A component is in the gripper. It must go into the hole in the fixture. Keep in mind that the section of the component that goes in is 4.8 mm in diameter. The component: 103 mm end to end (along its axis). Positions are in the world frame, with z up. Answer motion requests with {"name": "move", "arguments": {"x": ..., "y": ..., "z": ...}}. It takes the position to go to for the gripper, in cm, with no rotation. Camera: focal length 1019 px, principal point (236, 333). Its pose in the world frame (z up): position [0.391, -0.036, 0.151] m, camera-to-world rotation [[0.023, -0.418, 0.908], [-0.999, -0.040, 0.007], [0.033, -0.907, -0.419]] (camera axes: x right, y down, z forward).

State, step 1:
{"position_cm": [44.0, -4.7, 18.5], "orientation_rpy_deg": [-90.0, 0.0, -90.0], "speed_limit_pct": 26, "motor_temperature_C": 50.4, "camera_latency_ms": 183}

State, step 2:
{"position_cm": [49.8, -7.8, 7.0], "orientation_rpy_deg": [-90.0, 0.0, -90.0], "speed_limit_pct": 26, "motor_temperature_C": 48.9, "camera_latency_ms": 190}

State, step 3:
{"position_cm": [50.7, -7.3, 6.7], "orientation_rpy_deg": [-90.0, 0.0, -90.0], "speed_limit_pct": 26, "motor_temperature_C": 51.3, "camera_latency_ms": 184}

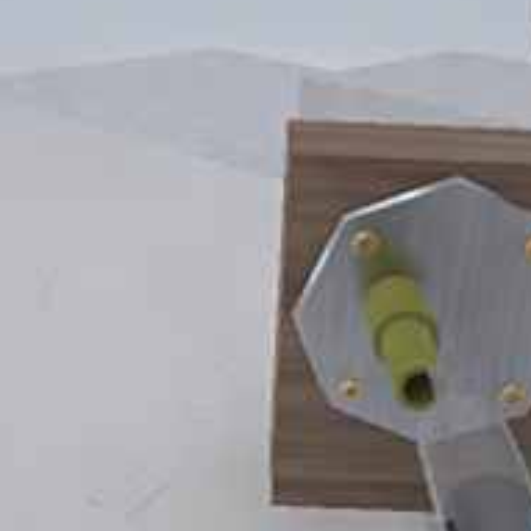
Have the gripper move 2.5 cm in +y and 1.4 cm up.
{"name": "move", "arguments": {"x": 50.7, "y": -4.8, "z": 8.1}}
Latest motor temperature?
51.3 C
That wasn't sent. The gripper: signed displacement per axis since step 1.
[6.7, -2.6, -11.8]
